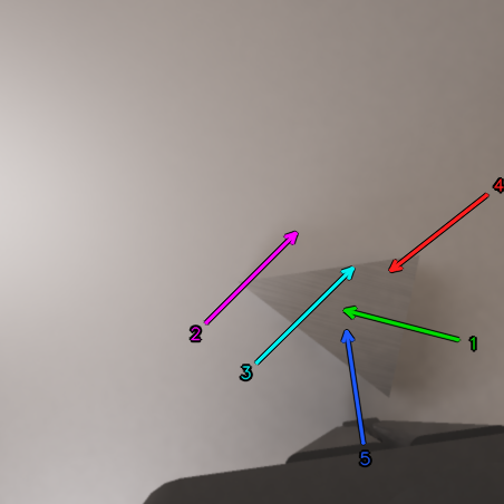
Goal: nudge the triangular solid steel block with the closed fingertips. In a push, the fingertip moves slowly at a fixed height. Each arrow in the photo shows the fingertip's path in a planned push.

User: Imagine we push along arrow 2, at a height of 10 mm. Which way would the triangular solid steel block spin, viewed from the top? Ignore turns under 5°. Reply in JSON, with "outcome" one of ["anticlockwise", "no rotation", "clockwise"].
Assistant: {"outcome": "clockwise"}
